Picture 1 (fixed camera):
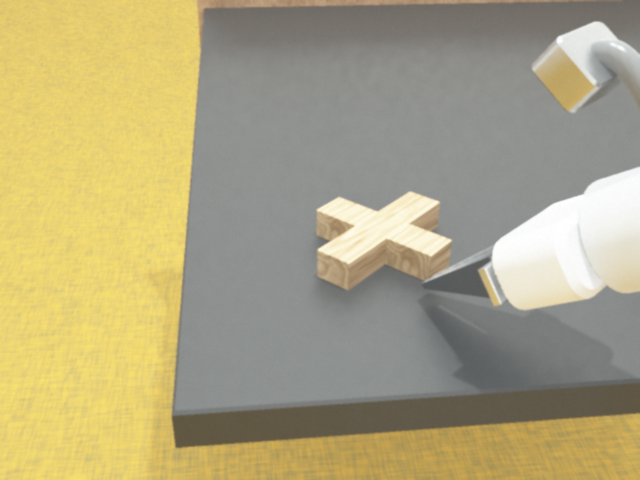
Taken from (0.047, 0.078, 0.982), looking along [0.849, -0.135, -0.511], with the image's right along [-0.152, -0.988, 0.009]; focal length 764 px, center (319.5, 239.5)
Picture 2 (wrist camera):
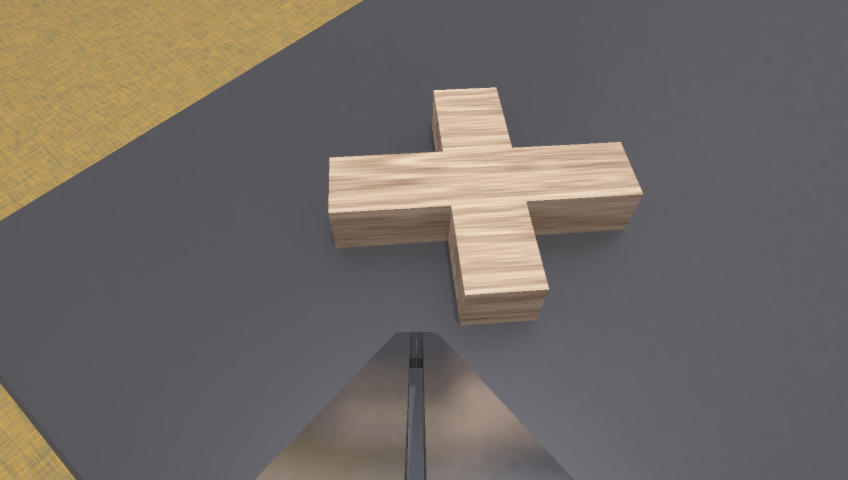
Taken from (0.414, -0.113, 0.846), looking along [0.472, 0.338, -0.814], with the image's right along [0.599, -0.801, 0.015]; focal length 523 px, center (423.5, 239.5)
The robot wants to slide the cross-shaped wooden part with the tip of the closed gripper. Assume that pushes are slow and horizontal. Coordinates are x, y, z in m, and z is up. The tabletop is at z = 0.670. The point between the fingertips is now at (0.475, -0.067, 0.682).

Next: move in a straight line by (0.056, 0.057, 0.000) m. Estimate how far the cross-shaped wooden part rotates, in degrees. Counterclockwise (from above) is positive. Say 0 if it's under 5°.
-26
